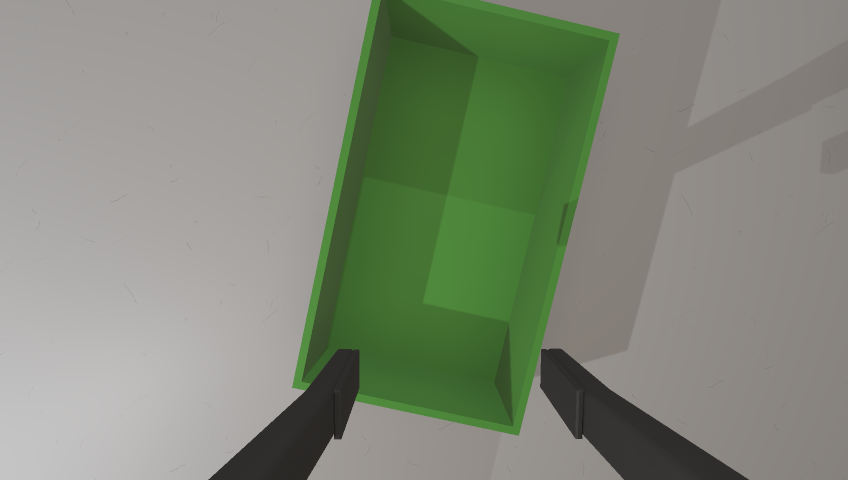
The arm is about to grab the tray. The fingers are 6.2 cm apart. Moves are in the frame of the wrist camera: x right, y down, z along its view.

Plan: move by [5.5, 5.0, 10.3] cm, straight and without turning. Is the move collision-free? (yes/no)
no

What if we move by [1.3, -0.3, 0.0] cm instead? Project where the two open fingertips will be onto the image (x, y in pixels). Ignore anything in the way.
[399, 357] and [579, 357]
